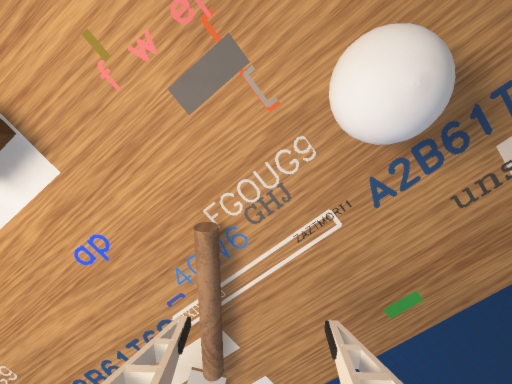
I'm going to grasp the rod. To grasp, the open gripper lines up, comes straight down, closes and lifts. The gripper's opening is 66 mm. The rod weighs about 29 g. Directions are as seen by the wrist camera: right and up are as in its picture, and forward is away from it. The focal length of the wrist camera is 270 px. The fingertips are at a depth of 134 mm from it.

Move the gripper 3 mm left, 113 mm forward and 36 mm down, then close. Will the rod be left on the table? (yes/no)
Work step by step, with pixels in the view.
Open fingertips: [217, 300] and [289, 302]
Their height above the table: 2 mm
Way in: a finger hits the rod at [208, 316].
Answer: yes
